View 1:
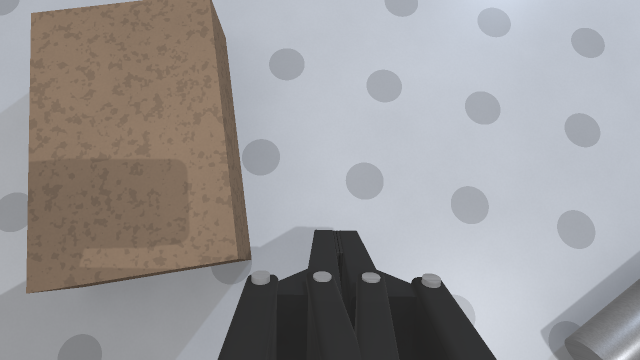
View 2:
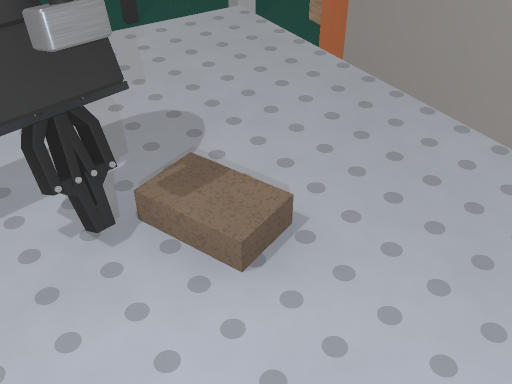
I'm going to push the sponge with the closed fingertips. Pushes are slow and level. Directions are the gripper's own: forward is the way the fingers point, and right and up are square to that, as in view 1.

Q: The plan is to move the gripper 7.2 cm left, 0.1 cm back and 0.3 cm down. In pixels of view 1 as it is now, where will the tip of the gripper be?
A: (133, 263)

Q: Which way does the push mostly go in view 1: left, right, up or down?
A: left

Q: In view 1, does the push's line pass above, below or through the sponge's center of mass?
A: Below it

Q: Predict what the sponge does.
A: It slides, and turns clockwise by about 35° (seen from above).
